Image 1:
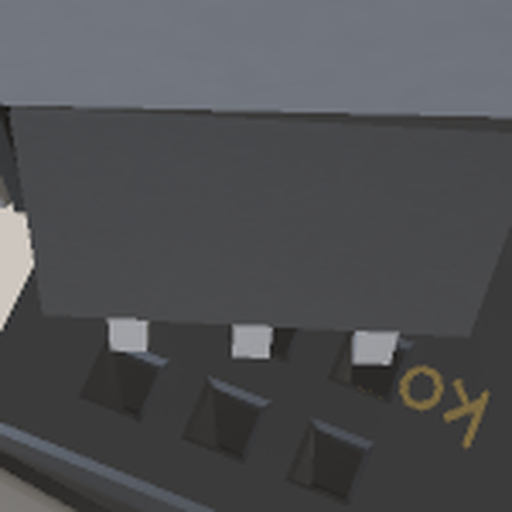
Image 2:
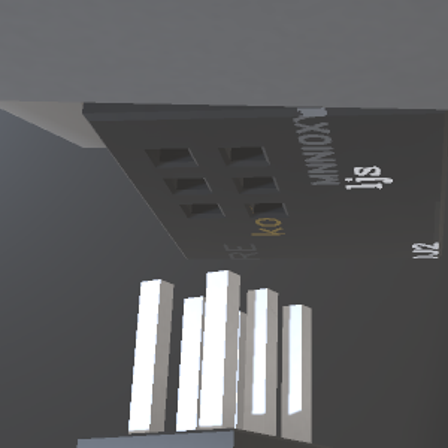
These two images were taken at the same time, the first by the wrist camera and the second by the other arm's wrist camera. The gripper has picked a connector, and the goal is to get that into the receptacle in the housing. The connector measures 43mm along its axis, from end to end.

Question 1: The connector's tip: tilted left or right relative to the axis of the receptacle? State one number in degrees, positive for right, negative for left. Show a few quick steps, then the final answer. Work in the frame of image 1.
Tip at (254, 283)
20 mm back along its center line: (265, 161)
If it were straight, that would be at (249, 163)
The difference has a component of 15.8 px right
At about 17.13 px/mm, that's 15.8 / 17.13 = 0.9 mm
Its rear end leans asin(0.9 / 20) = 3° that way, so its tip points left
Answer: -3
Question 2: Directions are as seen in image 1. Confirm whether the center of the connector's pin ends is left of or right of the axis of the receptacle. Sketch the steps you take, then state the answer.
Tip at (254, 283), receptacle at (247, 370)
Gap along the axis ≈ 12.9 mm
Pushed straight in, it lands at (256, 345)
Its miss has a component of 9.3 px right
Scale that way ≈ 13.82 px/mm
Offset = 9.3 / 13.82 = 0.7 mm
Answer: right
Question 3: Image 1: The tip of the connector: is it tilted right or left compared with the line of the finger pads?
left
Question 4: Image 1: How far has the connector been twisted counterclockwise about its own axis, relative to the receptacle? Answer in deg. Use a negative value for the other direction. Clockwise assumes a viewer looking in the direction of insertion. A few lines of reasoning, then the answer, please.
Across its tip, its midline runs from (116, 276) to (390, 290)
Matched to the receptacle, that would run from (128, 232) to (381, 335)
So it's rolled about 20° counterclockwise
Answer: 20
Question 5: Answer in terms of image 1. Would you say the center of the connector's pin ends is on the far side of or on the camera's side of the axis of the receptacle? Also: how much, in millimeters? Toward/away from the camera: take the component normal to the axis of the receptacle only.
1.8 mm to the far side
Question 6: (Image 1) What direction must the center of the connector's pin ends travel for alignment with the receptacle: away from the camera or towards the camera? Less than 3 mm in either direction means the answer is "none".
none
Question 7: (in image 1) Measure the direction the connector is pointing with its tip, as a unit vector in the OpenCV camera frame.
[-0.05, 0.45, 0.89]
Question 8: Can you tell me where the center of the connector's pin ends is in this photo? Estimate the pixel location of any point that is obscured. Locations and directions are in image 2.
(230, 296)
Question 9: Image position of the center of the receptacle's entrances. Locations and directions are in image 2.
(222, 186)
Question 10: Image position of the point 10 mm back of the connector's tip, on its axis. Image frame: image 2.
(226, 392)
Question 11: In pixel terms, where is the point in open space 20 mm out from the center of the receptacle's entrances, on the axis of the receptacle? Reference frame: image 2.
(208, 362)
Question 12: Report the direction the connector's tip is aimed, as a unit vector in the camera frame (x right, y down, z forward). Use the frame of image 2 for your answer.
[0.00, -0.90, 0.44]
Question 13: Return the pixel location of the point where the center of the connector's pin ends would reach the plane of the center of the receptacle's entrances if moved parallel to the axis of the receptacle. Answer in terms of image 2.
(238, 185)
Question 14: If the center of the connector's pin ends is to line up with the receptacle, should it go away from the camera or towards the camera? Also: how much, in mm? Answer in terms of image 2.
0.6 mm away
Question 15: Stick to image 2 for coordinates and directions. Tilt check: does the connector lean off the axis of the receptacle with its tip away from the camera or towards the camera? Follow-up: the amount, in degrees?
2° towards
